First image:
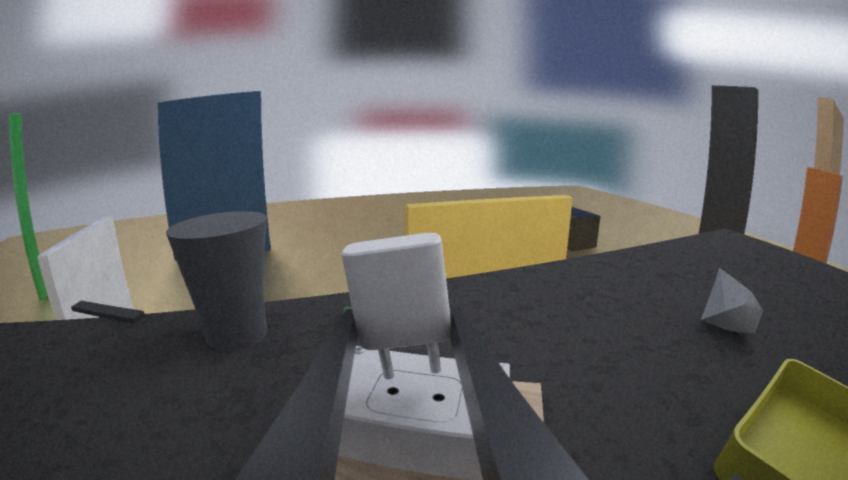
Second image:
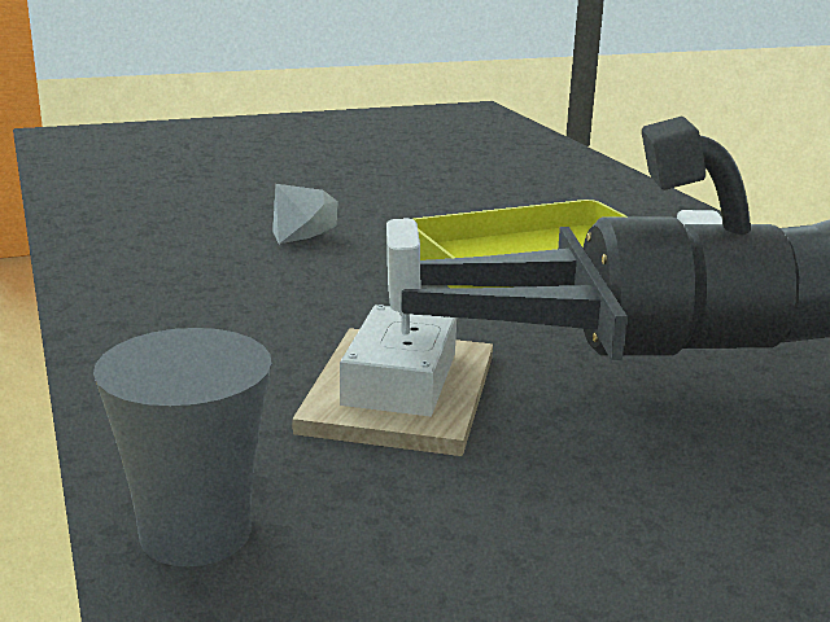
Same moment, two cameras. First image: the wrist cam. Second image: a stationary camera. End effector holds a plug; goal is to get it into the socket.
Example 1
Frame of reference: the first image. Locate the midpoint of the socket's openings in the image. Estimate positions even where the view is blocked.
(415, 394)
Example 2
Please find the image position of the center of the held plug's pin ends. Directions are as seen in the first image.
(412, 374)
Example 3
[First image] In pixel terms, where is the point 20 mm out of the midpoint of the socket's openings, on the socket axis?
(415, 354)
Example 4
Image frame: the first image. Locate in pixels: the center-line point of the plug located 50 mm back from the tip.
(393, 256)
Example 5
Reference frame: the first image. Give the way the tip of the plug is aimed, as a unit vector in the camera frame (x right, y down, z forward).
[0.13, 0.96, 0.25]
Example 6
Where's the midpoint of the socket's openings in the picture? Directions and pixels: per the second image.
(410, 336)
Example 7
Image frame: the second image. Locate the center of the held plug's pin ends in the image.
(404, 324)
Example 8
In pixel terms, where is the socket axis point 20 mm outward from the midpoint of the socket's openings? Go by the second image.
(411, 302)
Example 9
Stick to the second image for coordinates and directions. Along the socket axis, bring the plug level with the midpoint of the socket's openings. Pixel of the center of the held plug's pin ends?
(404, 336)
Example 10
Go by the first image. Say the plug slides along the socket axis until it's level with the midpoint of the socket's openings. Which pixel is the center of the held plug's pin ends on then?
(412, 388)
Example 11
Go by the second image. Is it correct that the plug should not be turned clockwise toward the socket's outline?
No
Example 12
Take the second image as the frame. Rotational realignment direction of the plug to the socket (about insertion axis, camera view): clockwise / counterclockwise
clockwise
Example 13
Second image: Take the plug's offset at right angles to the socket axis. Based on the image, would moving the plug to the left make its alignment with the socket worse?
Yes
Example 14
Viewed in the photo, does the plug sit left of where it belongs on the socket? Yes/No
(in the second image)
Yes
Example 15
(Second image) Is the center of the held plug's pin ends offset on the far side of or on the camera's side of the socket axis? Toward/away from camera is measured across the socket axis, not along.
camera's side
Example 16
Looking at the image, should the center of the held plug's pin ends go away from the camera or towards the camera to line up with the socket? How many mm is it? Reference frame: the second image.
away, 1.2 mm
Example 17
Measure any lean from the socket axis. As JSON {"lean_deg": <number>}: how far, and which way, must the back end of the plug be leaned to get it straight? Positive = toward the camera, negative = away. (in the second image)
{"lean_deg": -7.5}
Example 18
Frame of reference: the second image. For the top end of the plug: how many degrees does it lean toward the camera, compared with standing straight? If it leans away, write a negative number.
+7.5°
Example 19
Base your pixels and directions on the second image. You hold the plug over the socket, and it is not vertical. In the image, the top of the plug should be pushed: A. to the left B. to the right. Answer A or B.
B
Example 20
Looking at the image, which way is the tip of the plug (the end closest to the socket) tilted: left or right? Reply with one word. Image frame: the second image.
right
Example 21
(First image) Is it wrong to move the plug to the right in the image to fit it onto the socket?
No
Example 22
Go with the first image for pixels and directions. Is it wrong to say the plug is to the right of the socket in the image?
Yes
